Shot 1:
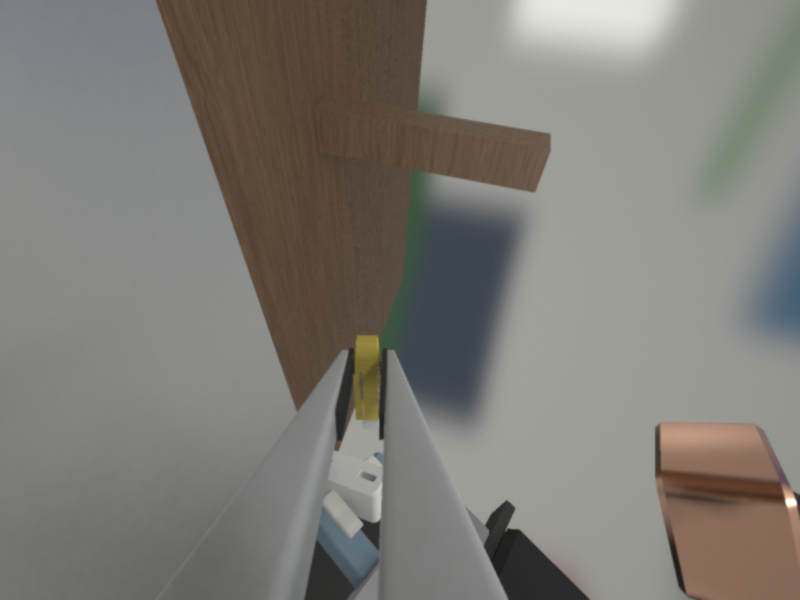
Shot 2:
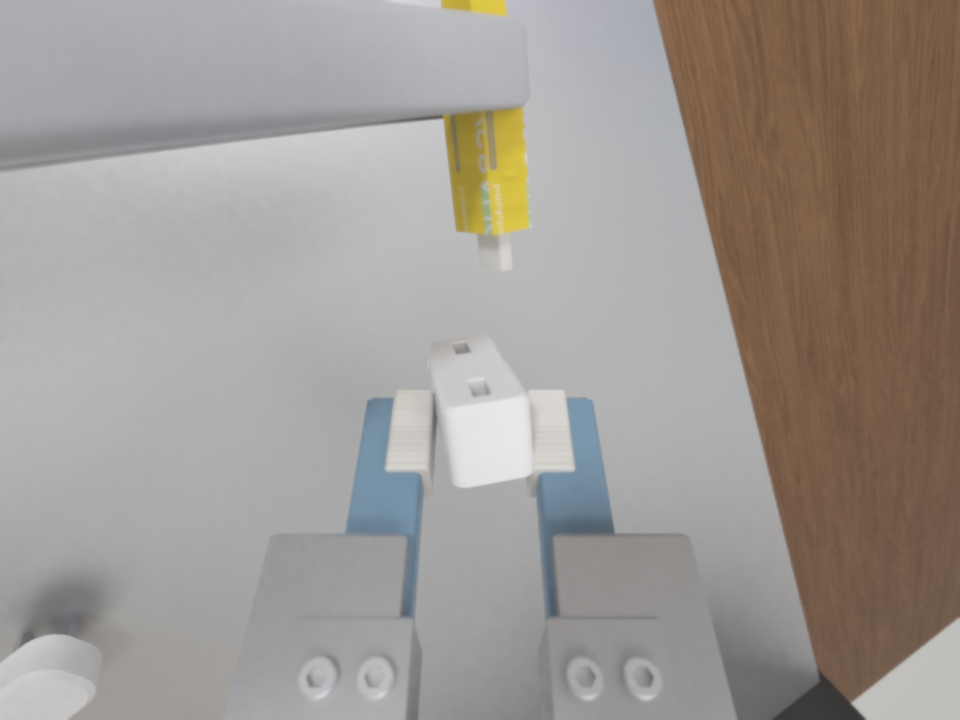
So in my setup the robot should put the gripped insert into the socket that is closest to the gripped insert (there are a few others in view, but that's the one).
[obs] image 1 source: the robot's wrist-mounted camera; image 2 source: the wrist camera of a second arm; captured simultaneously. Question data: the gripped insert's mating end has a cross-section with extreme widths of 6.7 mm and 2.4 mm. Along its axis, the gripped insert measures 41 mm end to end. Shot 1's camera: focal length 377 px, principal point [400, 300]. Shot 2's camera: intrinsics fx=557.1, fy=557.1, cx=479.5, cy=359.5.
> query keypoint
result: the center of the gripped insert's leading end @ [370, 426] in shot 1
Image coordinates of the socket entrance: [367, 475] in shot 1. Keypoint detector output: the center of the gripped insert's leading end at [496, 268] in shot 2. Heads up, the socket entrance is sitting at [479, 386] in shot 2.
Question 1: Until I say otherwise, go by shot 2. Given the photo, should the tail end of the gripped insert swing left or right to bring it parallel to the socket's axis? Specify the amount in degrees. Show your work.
Tip at [496, 268]
30 mm back along its center line: [479, 79]
If it were straight, that would be at [480, 78]
The difference has a component of 1.5 px left
At about 6.41 px/mm, that's 1.5 / 6.41 = 0.2 mm
Its tail end leans asin(0.2 / 30) = 0° that way
So: 0°
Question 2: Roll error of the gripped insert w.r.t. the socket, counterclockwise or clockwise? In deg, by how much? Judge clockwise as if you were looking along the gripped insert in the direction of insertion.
Counterclockwise, 24°
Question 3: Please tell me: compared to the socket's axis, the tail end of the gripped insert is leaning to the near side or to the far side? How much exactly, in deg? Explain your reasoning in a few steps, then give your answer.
If it were straight, the gripped insert would be seen about 77° from end-on
It's seen about 78° from end-on
Its tail end leans 78 - 77 = 1° to the far side, so its tip points to the near side
So: Far side, 1°
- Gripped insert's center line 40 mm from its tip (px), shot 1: [367, 342]
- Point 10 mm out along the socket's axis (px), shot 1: [366, 457]
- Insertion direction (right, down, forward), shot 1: [-0.01, 0.93, 0.36]
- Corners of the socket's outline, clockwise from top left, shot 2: [467, 380], [484, 377], [491, 393], [473, 396]
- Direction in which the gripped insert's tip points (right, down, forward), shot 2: [0.10, 0.93, 0.35]
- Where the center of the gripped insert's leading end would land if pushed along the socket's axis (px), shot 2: [505, 381]
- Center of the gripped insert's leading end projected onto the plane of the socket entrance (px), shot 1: [371, 466]
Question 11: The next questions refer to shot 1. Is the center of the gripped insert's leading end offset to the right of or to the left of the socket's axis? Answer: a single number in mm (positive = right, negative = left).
2.0
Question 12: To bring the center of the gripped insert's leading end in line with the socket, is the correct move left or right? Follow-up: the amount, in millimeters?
Left, 2.0 mm
